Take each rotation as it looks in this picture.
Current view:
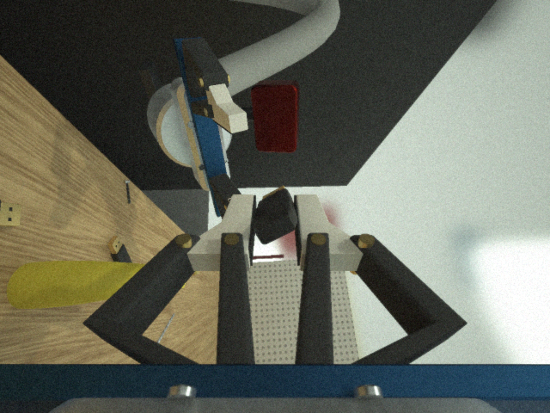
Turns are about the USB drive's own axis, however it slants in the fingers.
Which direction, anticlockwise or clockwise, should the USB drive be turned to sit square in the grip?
Clockwise
